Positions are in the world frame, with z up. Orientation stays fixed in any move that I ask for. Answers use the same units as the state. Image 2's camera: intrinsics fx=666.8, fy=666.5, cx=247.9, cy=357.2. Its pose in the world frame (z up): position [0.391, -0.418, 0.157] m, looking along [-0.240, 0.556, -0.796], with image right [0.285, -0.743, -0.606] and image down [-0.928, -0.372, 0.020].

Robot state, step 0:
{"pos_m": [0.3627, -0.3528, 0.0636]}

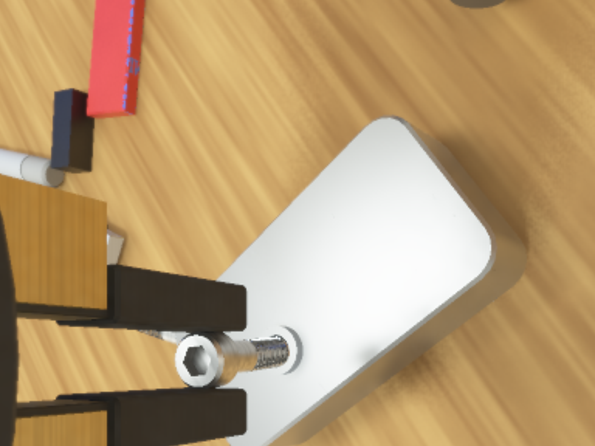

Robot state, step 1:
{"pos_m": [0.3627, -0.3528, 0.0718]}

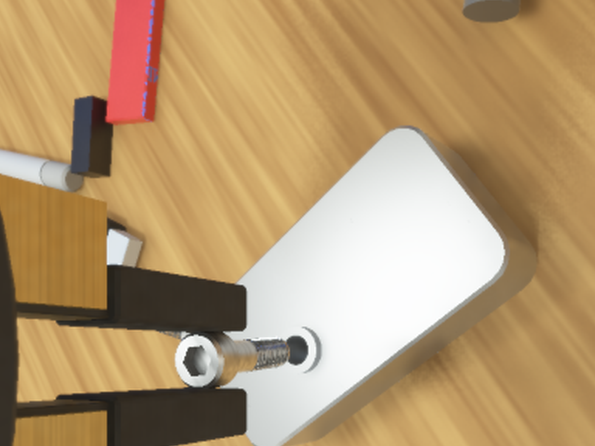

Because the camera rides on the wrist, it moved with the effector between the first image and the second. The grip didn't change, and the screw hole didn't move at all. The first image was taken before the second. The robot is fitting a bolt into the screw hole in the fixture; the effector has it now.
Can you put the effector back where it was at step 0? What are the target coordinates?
[0.3627, -0.3528, 0.0636]

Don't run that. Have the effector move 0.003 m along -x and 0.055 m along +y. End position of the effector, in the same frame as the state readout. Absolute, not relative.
[0.3597, -0.2978, 0.0718]
